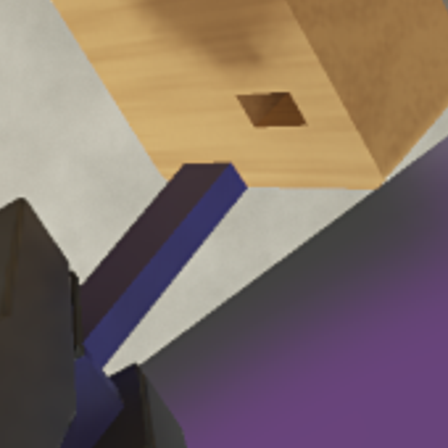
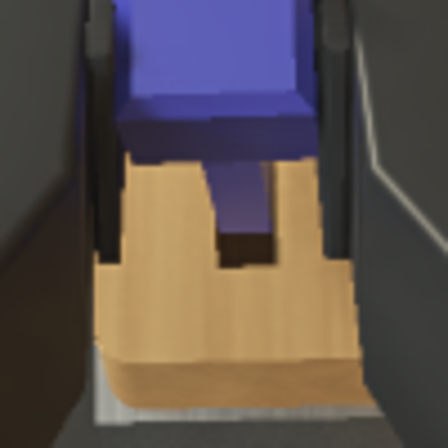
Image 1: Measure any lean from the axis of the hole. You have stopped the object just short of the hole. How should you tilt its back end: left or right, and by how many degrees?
Left, 4°
